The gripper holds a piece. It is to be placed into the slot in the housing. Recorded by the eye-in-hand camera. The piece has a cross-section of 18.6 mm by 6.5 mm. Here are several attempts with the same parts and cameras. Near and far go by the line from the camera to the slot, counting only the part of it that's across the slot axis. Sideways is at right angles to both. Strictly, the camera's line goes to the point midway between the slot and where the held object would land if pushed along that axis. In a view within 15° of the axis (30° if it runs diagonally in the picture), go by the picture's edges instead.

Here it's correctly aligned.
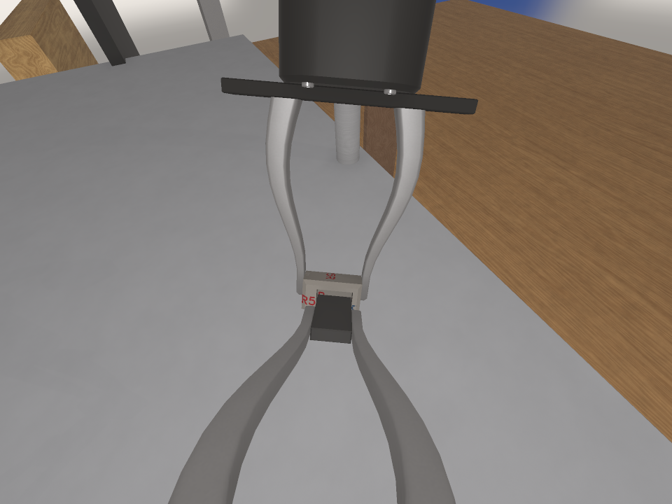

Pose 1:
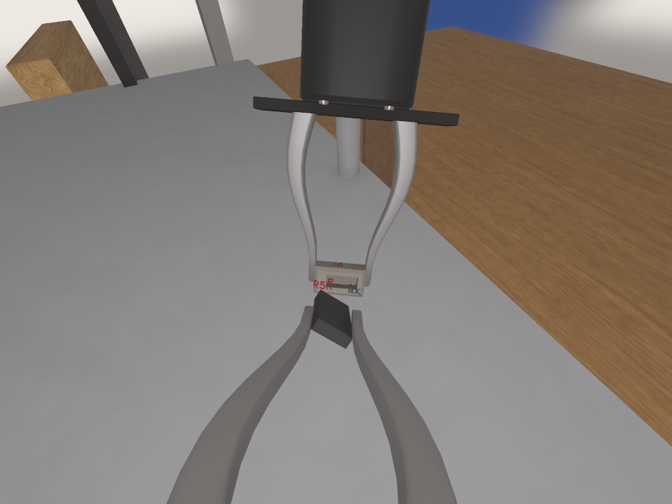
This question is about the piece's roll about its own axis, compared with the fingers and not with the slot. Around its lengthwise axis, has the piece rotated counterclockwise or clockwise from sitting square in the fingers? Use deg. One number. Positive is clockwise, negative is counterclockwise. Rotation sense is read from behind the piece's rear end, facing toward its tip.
+27.8
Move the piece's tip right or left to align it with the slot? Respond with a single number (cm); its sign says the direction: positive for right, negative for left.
+0.5
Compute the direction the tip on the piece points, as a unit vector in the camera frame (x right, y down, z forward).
[-0.02, -0.24, 0.97]

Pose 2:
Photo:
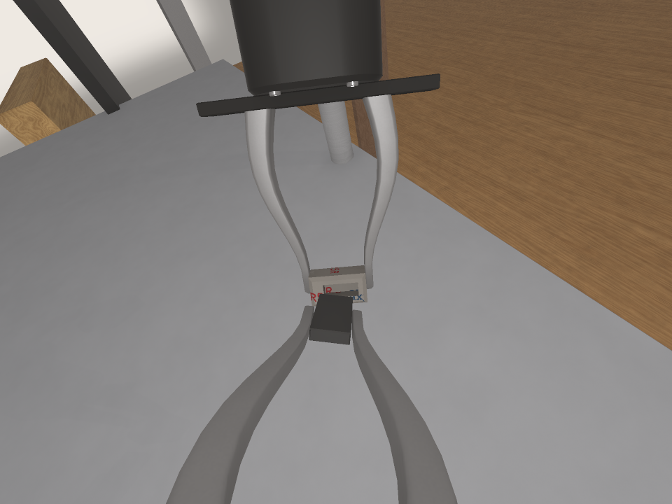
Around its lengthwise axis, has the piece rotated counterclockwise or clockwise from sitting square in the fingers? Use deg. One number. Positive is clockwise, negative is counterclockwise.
-0.1
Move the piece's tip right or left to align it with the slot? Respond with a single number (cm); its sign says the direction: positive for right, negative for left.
+0.3
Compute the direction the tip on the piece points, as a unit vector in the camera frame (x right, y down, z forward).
[0.08, -0.32, 0.95]

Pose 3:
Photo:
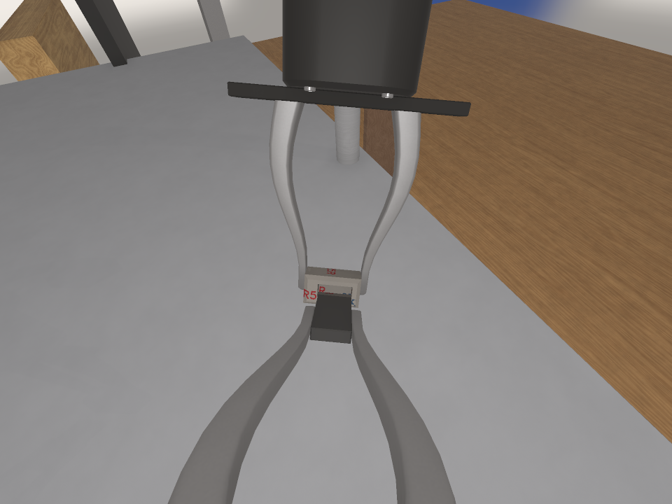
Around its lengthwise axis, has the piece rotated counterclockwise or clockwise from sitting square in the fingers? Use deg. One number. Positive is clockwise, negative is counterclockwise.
0.0
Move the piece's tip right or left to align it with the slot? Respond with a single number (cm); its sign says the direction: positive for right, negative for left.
0.0
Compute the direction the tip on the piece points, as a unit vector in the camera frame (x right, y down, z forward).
[0.04, -0.29, 0.96]

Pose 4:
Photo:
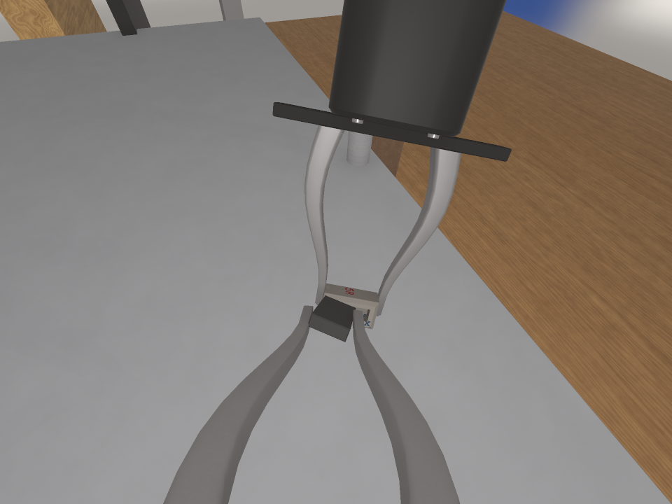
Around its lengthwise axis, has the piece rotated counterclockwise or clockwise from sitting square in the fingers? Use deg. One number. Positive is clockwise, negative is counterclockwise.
+15.7
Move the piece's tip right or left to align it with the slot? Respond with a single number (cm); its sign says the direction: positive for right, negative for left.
+0.8
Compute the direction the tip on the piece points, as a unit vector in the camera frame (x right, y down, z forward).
[0.14, -0.08, 0.99]

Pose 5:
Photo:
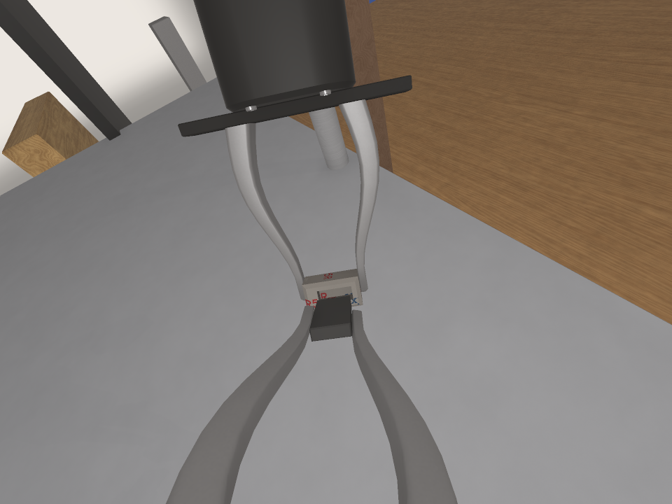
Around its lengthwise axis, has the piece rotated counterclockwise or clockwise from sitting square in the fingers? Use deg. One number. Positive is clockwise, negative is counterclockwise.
-14.4
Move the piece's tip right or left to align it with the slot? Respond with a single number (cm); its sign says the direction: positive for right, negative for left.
0.0
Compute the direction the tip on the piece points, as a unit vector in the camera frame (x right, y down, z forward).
[0.04, -0.20, 0.98]

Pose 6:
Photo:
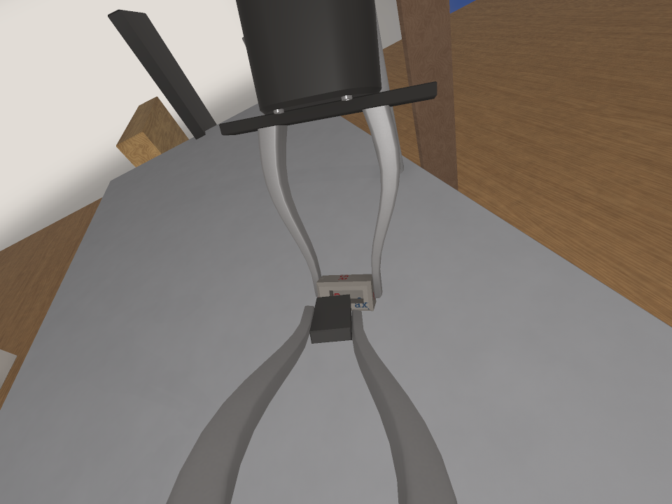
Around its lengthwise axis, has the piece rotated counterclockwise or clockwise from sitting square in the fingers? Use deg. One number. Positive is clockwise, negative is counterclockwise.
-12.0
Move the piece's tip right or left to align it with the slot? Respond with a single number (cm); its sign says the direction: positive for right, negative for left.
+0.5
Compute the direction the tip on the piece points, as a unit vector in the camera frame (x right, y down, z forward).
[0.03, -0.29, 0.96]

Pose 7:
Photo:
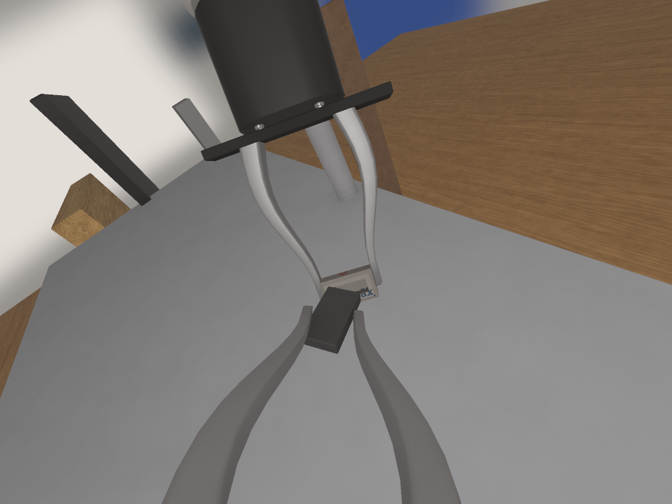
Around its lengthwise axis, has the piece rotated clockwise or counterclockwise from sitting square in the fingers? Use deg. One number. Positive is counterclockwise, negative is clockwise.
+11.0
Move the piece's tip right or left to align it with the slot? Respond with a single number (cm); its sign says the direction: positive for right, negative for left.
+0.3
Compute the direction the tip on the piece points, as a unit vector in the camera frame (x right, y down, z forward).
[0.37, -0.59, 0.72]
